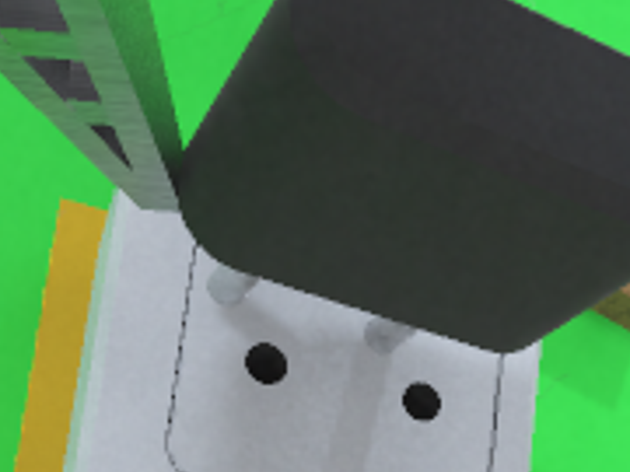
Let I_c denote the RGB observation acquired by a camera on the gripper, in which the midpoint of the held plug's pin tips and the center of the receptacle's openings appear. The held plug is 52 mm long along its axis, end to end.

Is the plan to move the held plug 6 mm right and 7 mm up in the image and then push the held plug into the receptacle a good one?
Not yet. That move goes the wrong way. Tilt the held plug's rear end 6 degrees left, pivoting on its leading end. Shift the held plug 6 mm right and 7 mm down in the image. Then slide it straight in.
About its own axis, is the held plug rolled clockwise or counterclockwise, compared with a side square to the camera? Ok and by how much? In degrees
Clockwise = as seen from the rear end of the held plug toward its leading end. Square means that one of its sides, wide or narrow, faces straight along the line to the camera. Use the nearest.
Counterclockwise, 34 degrees
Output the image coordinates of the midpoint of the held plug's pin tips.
(304, 314)
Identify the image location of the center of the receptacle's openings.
(346, 383)
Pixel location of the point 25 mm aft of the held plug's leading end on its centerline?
(397, 224)
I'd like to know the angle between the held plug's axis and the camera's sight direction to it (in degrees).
30 degrees
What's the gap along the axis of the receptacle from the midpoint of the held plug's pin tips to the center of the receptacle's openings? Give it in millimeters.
1 mm
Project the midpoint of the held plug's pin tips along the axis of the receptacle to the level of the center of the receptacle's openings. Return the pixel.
(301, 319)
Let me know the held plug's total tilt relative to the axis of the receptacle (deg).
6 degrees
